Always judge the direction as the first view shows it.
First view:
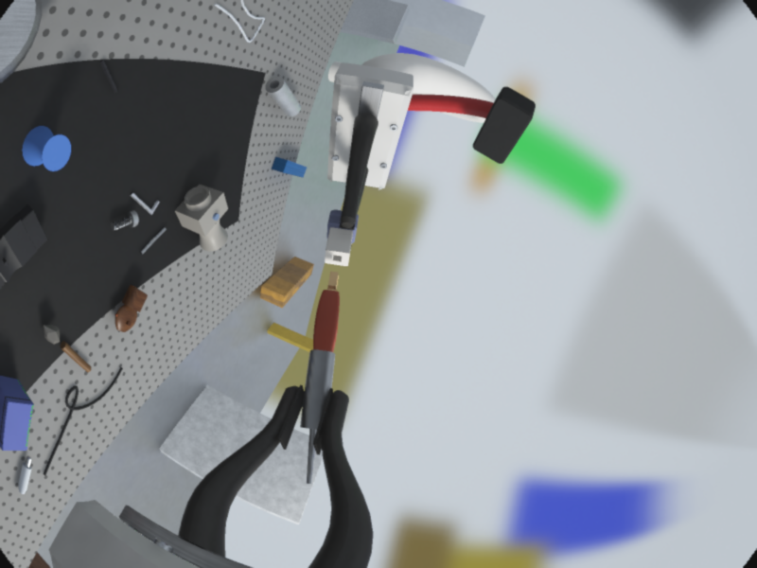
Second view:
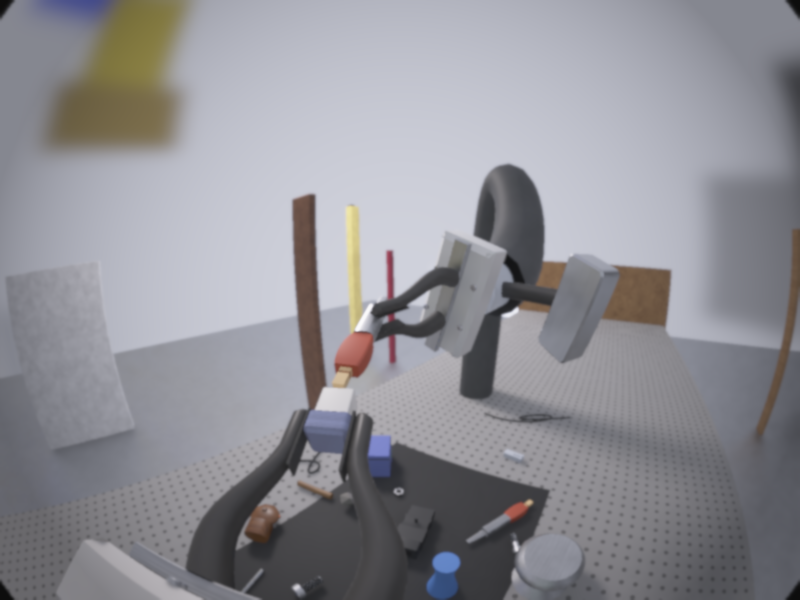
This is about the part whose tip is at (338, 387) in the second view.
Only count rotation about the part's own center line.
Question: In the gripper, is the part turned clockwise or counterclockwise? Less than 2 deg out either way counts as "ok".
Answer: clockwise
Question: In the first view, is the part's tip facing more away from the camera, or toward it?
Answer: away
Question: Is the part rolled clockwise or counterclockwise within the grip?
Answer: clockwise
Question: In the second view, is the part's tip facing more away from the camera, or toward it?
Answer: toward
